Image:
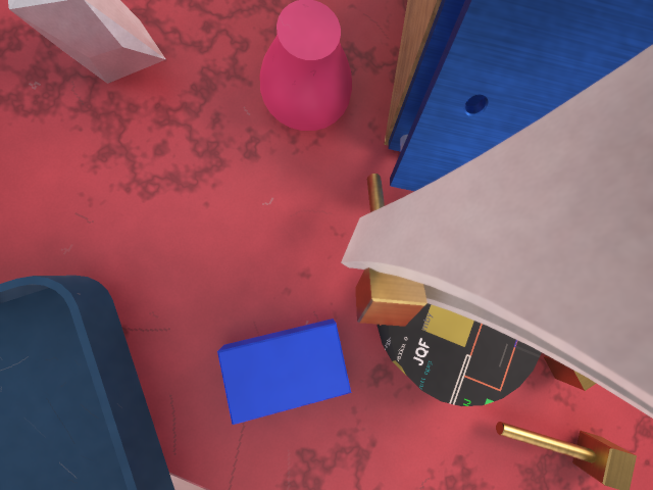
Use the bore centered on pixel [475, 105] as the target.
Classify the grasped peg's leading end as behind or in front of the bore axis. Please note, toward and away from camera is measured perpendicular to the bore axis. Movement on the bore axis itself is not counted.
Behind
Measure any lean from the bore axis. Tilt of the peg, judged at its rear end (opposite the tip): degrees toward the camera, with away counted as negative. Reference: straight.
-3°
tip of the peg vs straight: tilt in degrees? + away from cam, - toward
-3°
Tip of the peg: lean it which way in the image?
Right
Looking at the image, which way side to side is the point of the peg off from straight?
Left
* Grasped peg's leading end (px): [373, 178]
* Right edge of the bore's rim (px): [486, 102]
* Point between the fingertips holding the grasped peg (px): [372, 256]
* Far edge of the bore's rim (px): [475, 114]
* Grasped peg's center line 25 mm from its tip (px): [380, 234]
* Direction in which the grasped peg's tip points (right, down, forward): [0.00, -0.81, 0.59]
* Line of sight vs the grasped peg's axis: 41°
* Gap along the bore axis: 1.9 mm
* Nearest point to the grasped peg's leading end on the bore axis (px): [477, 109]
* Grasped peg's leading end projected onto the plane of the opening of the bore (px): [373, 174]
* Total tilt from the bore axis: 5°
